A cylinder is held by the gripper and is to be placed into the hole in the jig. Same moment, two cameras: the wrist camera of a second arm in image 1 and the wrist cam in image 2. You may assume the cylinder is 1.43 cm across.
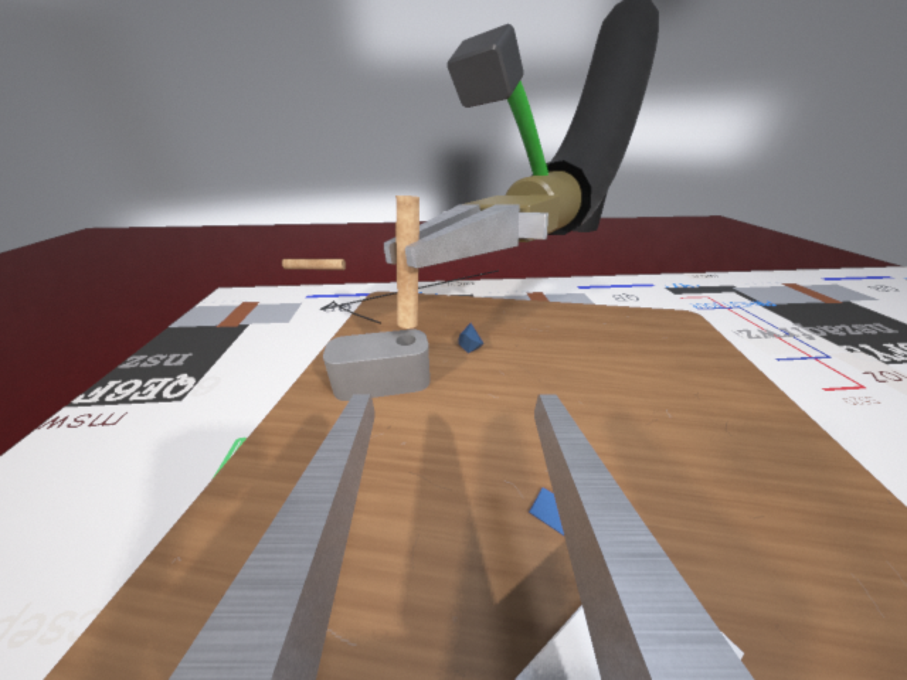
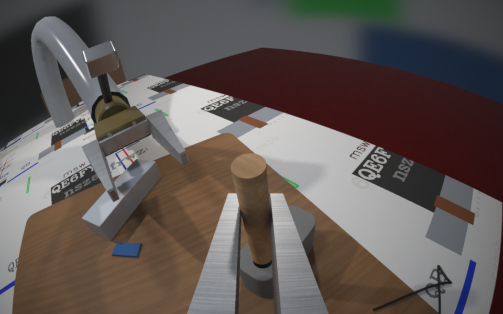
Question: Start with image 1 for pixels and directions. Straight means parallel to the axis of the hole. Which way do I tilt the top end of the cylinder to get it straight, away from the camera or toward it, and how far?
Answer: Toward the camera, 5 degrees

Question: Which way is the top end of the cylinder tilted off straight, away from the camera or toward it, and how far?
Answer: Away from the camera, 5 degrees

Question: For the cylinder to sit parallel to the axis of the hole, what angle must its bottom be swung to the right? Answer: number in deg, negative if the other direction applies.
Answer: 5

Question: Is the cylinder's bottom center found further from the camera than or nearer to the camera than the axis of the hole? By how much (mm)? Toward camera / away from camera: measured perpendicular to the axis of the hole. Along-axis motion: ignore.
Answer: Further, 2.4 mm

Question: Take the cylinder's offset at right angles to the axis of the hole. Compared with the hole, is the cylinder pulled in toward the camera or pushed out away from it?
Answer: Pushed out
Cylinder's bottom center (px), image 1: (407, 324)
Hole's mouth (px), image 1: (405, 340)
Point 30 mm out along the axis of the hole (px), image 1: (402, 303)
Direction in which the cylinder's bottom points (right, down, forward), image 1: [-0.07, 0.87, 0.49]
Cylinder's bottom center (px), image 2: (262, 255)
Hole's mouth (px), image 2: (263, 259)
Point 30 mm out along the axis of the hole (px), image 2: (259, 235)
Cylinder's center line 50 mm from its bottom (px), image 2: (255, 213)
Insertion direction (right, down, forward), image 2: [0.11, 0.81, 0.57]
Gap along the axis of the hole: 12.2 mm
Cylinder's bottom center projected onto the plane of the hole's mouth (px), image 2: (263, 263)
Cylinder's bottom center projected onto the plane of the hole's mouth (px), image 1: (408, 338)
